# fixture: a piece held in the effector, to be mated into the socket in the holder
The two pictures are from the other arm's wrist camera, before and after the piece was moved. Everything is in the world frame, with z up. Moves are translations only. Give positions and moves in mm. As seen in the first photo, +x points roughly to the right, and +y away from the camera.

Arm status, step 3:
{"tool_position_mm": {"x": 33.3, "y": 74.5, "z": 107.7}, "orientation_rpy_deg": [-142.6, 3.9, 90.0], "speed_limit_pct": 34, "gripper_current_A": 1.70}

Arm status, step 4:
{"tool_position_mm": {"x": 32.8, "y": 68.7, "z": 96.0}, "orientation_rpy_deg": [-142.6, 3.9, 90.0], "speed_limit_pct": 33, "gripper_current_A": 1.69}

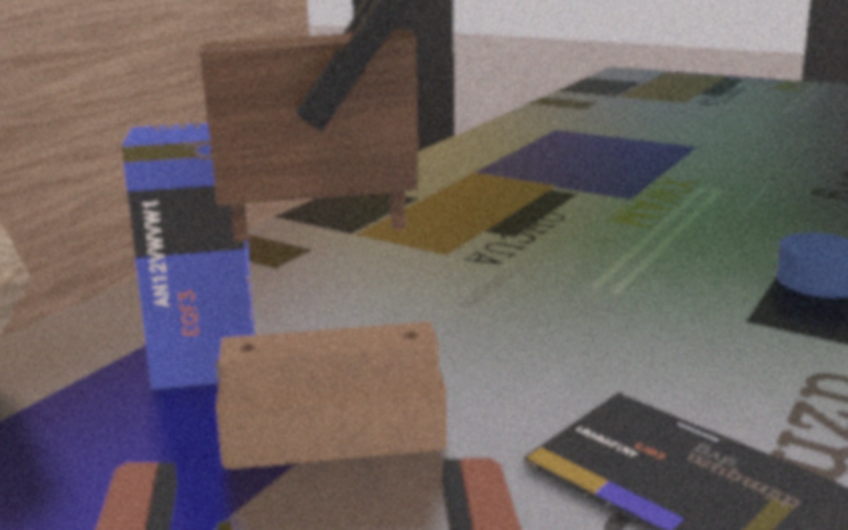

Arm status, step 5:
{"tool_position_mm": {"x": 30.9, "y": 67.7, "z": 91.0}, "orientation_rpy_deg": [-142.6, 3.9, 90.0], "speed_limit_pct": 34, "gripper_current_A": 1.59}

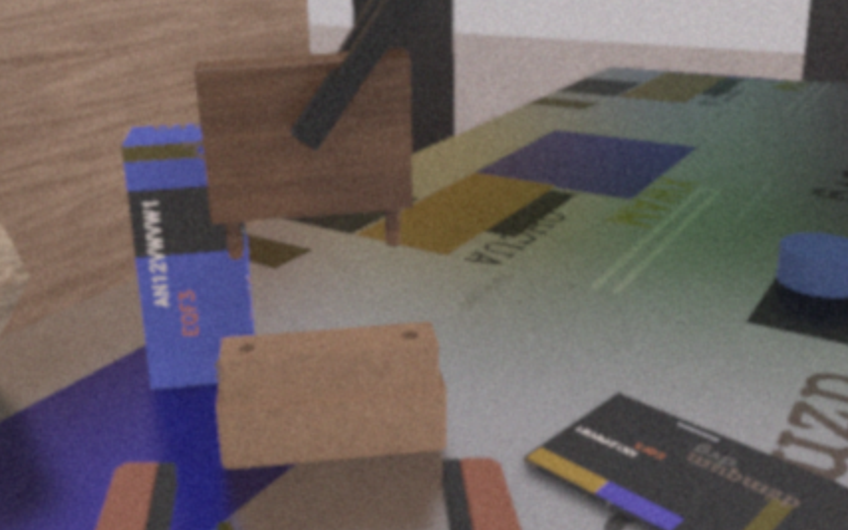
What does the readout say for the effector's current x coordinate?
30.9
